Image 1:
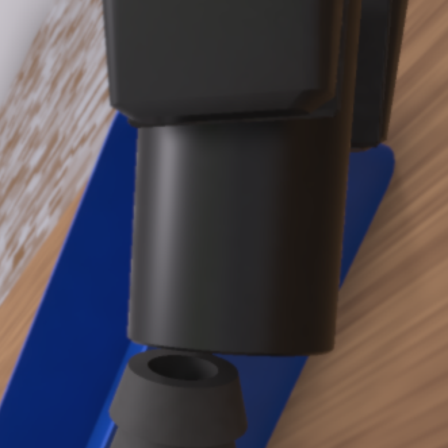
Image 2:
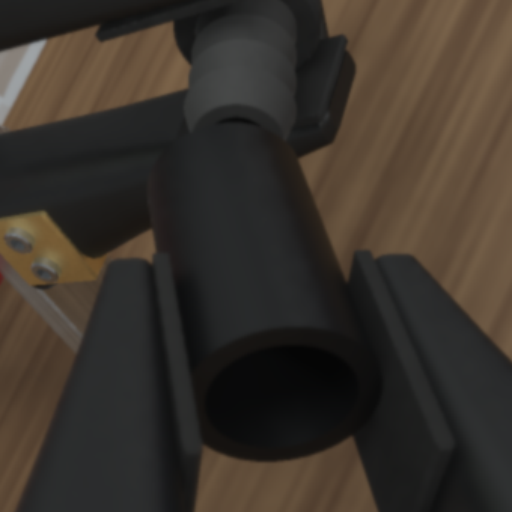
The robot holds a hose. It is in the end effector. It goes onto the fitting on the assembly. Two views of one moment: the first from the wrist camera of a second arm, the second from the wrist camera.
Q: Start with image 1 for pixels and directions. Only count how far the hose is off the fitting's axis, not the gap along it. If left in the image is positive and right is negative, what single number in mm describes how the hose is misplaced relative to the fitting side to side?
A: -3.8 mm
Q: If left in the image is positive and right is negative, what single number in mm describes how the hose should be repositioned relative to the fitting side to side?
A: +3.8 mm
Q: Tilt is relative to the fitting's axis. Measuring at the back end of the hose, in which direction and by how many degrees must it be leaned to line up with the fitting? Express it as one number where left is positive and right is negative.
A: -2.7°
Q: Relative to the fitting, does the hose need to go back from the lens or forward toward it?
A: Back from the lens, 2.1 mm.
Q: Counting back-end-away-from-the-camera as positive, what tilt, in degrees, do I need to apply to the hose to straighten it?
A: -13.6 degrees
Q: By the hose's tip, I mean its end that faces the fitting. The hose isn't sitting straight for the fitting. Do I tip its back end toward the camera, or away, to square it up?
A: Toward
